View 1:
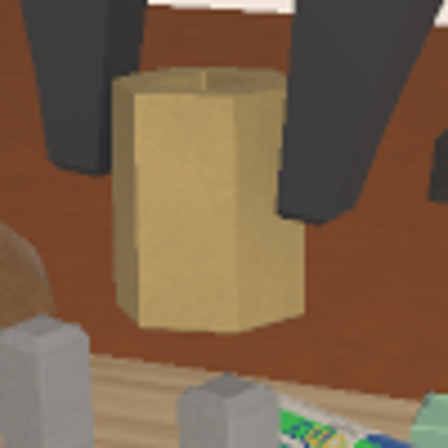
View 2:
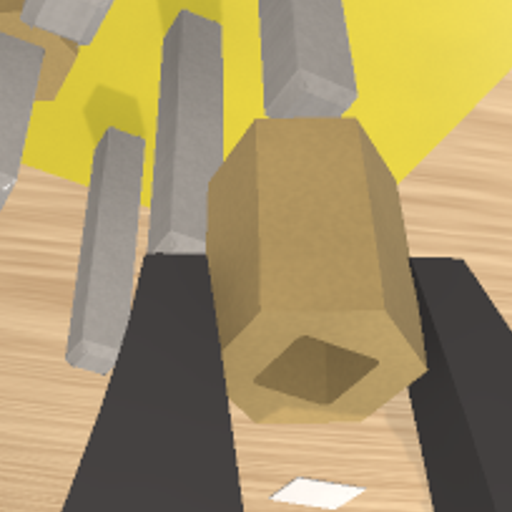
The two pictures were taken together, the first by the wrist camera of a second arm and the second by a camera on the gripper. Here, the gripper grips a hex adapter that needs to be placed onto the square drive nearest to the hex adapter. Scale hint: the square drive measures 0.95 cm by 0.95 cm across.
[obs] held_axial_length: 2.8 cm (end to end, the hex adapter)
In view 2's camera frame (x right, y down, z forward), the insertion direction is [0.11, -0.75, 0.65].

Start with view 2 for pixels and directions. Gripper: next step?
Tilt the hex adapter's tail end 5° to the far side, pivoting on its leading end. Shift the hex adapter 1.9 mm right and 1.1 mm to the near side. Then slide it straight on.
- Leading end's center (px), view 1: [208, 309]
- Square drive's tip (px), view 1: [228, 385]
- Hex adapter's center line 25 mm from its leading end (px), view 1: [205, 108]
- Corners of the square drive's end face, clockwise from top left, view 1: [183, 387], [226, 369], [272, 384], [229, 402]
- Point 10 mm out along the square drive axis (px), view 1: [225, 310]
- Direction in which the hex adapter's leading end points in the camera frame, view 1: [0.05, 0.92, 0.39]
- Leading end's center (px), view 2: [302, 180]
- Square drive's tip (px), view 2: [311, 113]
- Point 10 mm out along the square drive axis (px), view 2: [317, 170]
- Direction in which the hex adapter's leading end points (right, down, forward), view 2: [0.12, -0.69, 0.71]
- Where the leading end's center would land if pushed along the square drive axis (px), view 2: [298, 121]
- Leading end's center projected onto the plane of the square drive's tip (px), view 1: [211, 388]
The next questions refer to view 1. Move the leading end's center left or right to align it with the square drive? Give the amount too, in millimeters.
Right, 2.1 mm
